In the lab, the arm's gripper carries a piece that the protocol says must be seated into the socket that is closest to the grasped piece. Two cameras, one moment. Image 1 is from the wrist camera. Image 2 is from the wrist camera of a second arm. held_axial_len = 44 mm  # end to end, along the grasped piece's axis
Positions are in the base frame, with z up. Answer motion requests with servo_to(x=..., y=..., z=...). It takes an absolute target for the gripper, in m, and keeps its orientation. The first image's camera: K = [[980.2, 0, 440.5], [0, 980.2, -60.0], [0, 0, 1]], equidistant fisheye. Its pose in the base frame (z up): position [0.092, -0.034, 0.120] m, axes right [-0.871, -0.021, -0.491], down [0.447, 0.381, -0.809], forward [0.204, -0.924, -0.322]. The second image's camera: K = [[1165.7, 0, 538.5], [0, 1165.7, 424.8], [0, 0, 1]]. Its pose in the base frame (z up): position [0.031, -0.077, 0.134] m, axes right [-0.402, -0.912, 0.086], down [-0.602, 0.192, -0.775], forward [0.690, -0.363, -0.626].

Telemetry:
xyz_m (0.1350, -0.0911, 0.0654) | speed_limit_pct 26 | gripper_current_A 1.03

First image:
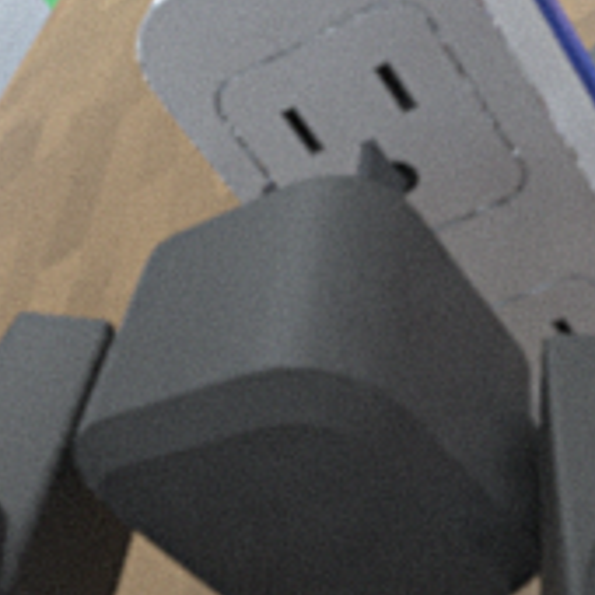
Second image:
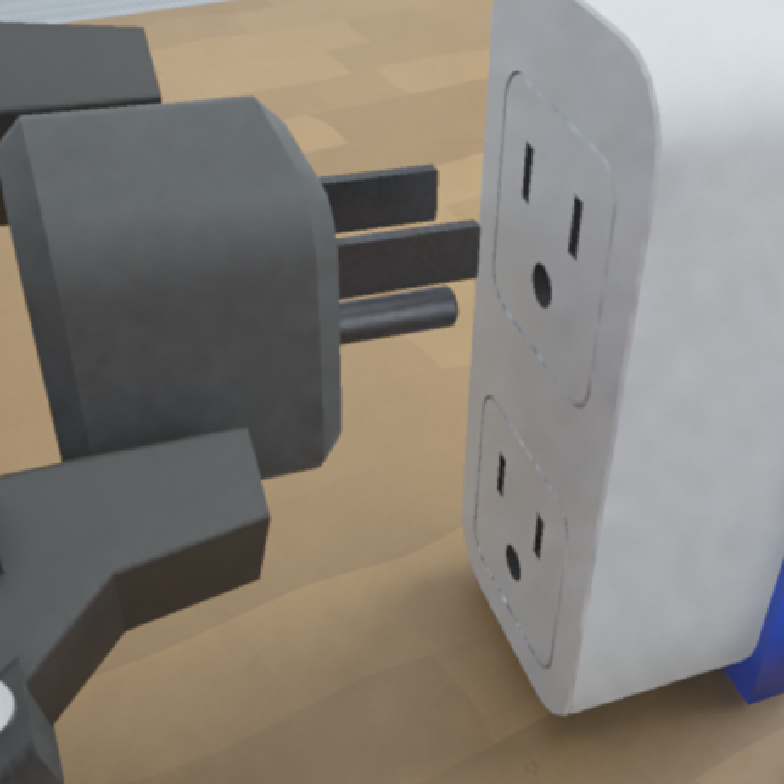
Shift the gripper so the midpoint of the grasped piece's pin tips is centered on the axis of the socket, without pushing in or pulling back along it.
servo_to(x=0.1328, y=-0.0911, z=0.0676)
